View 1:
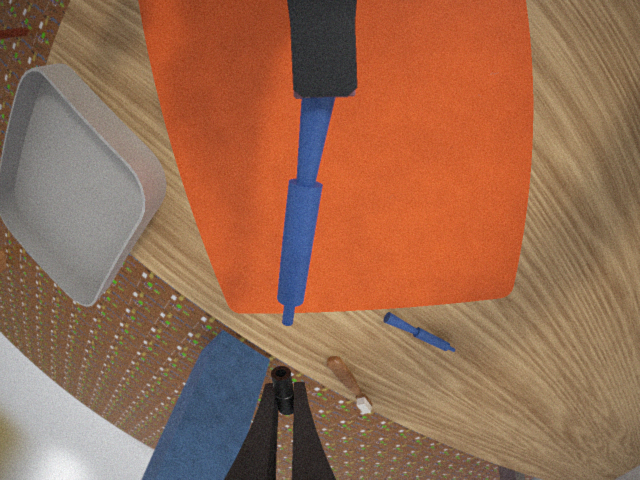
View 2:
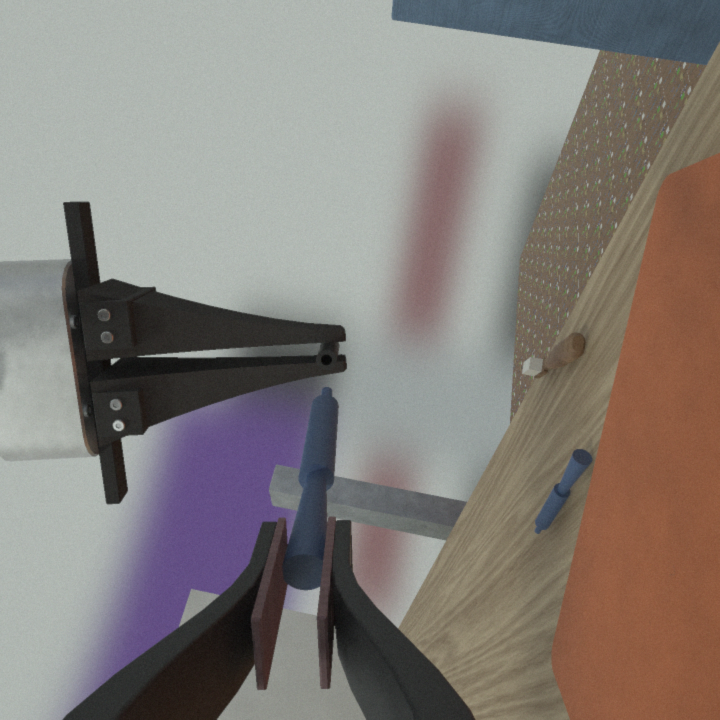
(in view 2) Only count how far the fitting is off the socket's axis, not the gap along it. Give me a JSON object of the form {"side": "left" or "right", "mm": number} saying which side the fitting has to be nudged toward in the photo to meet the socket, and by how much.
{"side": "left", "mm": 2.6}

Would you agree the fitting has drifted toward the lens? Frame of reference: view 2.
No

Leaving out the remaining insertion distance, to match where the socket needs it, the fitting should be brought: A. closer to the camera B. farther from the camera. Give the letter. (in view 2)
A

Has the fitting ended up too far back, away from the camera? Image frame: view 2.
Yes

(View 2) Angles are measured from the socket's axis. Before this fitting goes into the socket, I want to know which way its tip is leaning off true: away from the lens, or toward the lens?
Toward the lens

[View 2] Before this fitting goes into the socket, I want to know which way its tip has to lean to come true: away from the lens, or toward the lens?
Away from the lens

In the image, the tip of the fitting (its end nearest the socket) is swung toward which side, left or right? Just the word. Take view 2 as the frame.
left

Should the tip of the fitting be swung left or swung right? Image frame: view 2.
It should be swung right.
